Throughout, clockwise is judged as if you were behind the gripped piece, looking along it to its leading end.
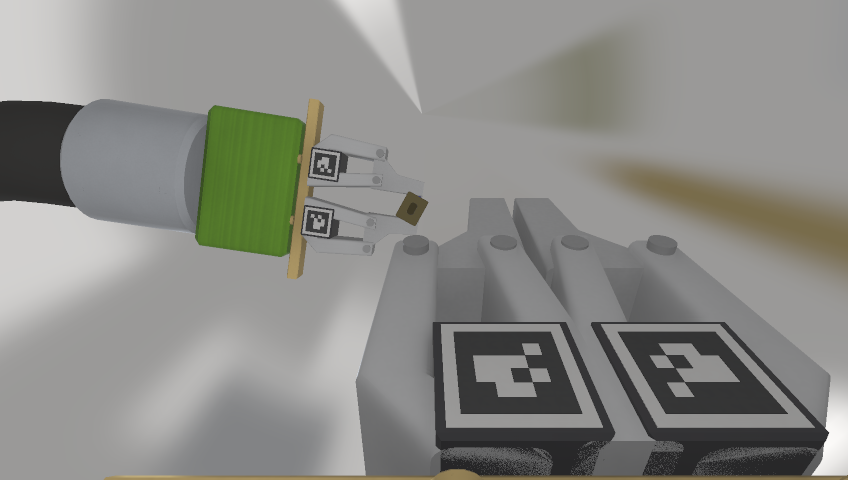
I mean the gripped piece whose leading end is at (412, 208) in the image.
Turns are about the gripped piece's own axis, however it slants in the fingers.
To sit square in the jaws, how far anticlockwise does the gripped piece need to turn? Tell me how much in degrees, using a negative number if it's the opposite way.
-20.5
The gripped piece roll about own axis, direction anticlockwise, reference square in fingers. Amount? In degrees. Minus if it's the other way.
20.5
